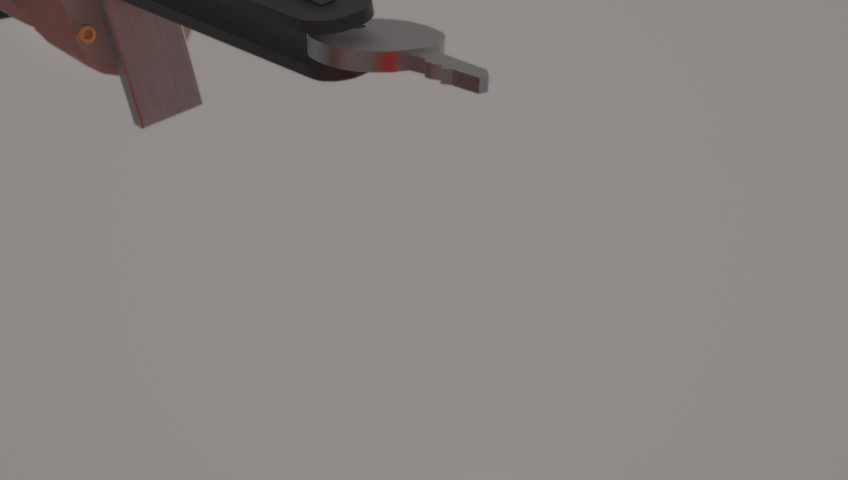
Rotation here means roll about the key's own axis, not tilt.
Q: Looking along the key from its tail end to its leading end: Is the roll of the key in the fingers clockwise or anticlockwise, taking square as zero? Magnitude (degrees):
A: 13° anticlockwise
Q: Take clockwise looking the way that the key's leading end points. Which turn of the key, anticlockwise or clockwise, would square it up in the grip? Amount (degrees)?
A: 13° clockwise
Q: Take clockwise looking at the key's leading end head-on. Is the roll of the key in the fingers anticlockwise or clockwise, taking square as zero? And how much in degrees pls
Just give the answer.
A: 13° clockwise
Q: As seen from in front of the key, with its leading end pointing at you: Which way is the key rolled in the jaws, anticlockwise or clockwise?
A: clockwise
